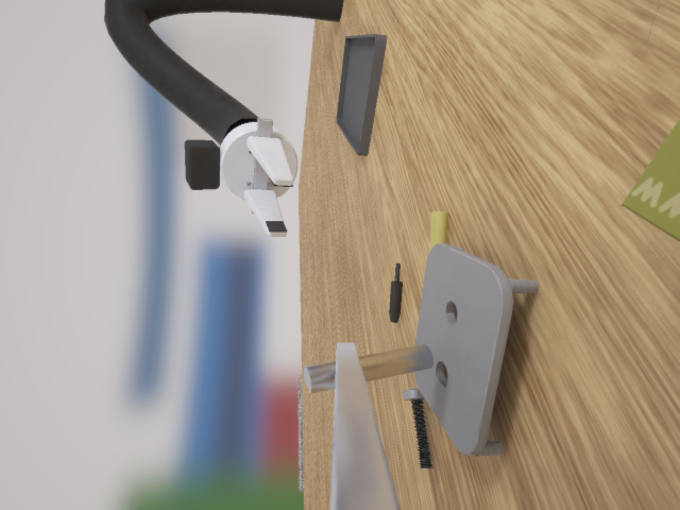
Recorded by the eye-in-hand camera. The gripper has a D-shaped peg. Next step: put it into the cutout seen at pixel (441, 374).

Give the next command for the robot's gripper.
Swing the D-shaped peg's tail end 9° up in the image and 7° away from the camera, pivoting on its tip. Shift the D-shaped peg 0.0079 m down in the image and 0.0096 m away from the camera. Then guide it straight in.

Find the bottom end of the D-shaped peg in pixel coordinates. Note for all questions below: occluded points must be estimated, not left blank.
(426, 356)

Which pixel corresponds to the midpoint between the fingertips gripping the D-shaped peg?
(345, 360)

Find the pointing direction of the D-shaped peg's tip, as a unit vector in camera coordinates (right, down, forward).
[0.95, -0.08, 0.32]

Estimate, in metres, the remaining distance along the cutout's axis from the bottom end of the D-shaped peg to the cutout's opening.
0.0110 m

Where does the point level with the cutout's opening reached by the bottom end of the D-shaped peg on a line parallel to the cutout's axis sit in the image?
(449, 356)

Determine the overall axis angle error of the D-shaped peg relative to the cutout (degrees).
12
